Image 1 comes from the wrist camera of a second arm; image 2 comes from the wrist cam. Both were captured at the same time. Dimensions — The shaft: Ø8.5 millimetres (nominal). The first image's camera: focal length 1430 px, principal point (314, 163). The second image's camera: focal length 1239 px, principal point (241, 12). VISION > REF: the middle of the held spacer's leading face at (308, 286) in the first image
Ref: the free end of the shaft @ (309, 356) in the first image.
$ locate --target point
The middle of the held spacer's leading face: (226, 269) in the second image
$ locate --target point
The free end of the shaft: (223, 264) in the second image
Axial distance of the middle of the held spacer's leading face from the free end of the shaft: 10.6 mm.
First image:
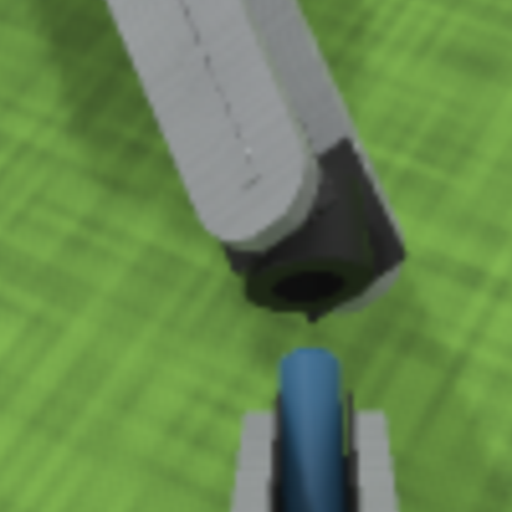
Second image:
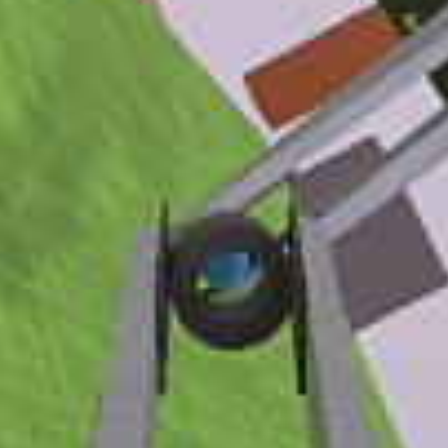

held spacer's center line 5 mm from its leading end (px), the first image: (305, 255)
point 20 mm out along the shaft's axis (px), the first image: (304, 230)
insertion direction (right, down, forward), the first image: [0.04, 0.86, -0.51]
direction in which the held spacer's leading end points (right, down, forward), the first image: [0.11, 0.87, -0.49]
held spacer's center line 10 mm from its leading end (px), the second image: (231, 281)
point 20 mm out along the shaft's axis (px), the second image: (225, 281)
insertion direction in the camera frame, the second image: [-0.02, 0.07, 1.00]
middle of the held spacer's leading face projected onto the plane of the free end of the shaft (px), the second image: (225, 261)
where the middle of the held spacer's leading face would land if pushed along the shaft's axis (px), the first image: (311, 354)
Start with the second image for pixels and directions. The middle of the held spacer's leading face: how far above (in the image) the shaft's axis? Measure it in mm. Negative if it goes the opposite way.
0.6
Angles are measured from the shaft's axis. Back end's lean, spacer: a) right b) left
a
